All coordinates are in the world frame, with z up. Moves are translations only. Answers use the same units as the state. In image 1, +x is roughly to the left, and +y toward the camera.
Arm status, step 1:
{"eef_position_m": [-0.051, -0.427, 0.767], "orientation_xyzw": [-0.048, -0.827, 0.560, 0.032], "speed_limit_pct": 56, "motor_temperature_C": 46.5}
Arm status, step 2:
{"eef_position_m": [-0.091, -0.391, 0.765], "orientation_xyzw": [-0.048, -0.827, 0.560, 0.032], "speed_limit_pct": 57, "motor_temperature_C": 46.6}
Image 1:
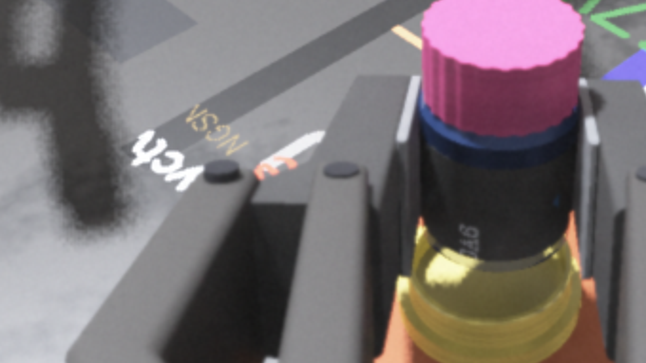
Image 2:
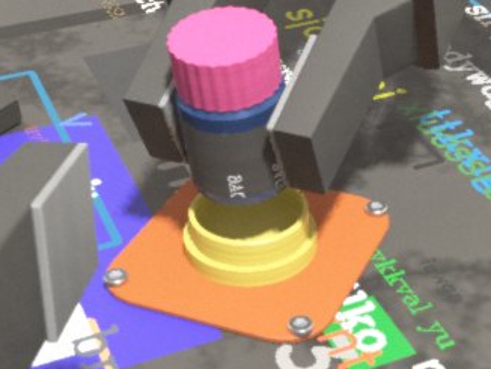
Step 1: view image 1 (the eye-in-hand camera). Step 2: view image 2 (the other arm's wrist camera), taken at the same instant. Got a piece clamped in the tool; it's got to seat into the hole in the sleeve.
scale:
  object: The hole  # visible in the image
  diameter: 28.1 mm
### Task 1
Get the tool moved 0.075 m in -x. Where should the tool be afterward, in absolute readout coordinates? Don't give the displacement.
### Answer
[-0.166, -0.391, 0.765]
